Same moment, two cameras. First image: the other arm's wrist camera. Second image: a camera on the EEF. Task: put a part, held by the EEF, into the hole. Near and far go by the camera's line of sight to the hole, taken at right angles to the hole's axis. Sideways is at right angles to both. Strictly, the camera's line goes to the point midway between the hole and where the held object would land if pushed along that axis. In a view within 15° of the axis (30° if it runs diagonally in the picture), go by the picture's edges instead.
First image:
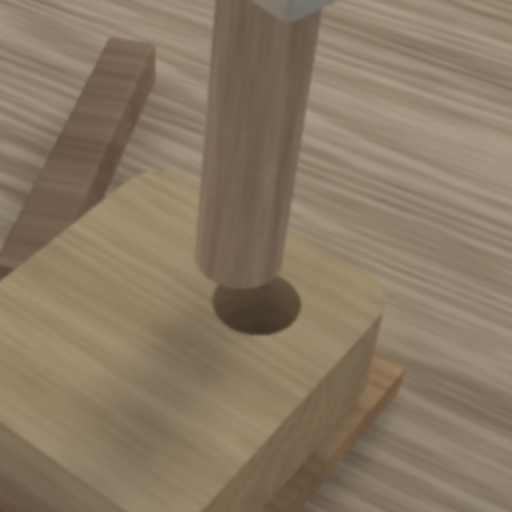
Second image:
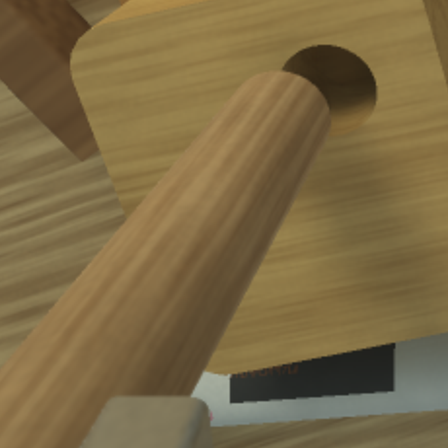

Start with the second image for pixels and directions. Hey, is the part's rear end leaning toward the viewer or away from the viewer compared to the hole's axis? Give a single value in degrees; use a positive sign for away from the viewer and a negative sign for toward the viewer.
-2
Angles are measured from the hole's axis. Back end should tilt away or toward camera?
away
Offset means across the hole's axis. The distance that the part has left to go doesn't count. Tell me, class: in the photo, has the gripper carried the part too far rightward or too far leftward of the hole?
It has carried it too far leftward.
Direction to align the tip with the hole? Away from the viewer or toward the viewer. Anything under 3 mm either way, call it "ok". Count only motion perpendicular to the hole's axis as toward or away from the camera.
ok
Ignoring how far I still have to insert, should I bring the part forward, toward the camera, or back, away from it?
I should bring it forward.
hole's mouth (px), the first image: (256, 302)
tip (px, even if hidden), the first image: (237, 262)
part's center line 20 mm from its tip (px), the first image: (252, 138)
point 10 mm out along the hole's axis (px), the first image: (262, 247)
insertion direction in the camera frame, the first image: [-0.01, 0.68, 0.73]
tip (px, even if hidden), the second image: (282, 115)
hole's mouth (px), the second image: (327, 91)
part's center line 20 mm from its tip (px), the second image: (204, 229)
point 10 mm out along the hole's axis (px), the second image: (300, 138)
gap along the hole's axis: 5 mm
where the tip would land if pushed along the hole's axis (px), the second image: (295, 94)
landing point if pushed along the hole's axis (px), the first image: (235, 287)
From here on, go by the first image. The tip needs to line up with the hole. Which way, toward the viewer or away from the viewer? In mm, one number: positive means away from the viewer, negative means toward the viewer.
-2
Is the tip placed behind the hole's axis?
yes
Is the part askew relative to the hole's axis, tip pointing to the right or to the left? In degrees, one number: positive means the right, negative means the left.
-2
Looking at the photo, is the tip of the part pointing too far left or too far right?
It's pointing too far left.
